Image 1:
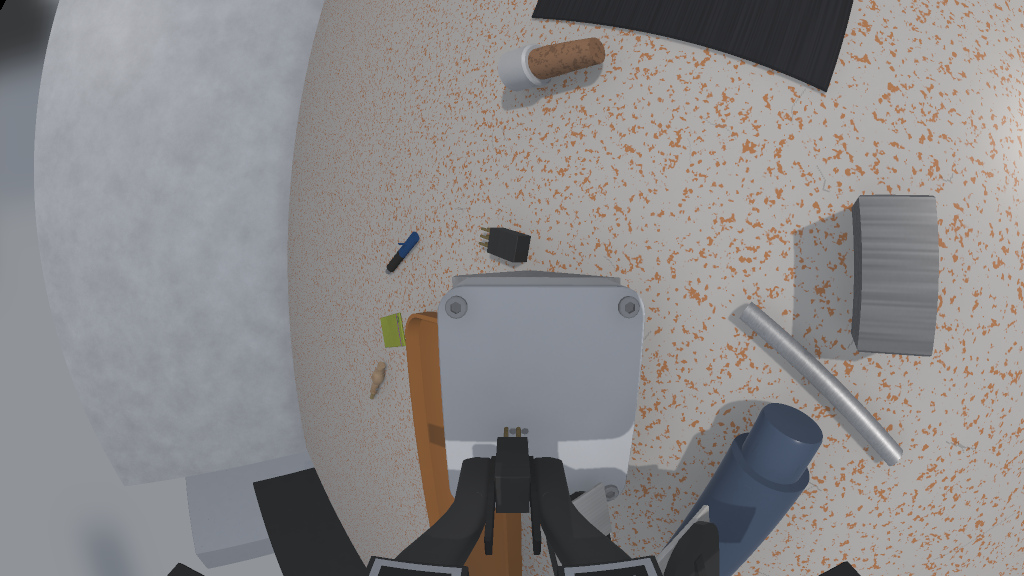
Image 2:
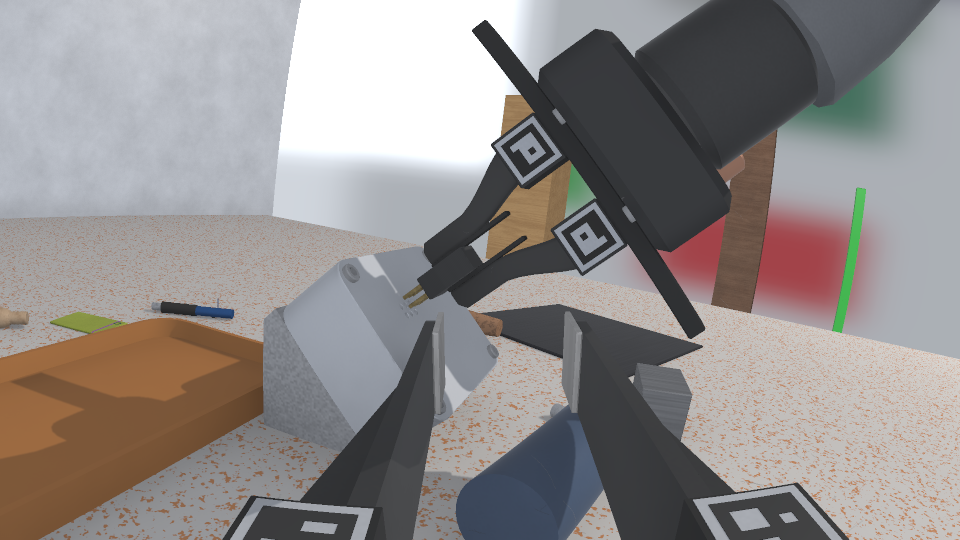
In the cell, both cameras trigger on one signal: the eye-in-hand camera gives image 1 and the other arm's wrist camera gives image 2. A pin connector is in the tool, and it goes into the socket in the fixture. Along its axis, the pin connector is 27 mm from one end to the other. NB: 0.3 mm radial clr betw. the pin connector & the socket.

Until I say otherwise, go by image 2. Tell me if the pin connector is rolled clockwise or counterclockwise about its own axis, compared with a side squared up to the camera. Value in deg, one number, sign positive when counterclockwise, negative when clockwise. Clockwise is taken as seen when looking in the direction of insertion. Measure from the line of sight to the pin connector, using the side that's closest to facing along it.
-6

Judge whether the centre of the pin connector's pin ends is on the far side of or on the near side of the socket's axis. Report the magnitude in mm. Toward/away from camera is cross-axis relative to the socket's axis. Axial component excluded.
Far side, 2 mm

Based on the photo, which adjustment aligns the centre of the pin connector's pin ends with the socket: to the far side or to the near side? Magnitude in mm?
Near side, 2 mm

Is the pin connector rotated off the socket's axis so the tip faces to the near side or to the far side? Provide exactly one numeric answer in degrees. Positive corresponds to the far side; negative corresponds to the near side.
1
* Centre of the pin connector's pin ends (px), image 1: (512, 438)
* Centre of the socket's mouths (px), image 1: (518, 441)
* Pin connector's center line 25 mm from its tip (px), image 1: (512, 491)
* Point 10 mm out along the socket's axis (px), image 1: (519, 459)
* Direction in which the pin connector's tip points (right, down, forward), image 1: [-0.01, -0.15, 0.99]
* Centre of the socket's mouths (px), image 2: (408, 308)
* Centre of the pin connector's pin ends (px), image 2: (411, 300)
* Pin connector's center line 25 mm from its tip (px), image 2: (468, 259)
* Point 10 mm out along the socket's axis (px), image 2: (430, 292)
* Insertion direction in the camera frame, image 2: [-0.78, 0.55, 0.30]
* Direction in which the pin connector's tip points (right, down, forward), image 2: [-0.78, 0.55, 0.31]
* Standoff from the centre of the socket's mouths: 2 mm
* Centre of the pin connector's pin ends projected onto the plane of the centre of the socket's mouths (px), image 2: (407, 303)
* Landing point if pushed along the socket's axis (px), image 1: (512, 436)

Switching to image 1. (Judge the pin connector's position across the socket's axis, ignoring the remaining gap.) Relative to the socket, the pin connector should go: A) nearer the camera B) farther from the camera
B

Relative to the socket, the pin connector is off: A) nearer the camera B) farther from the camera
A
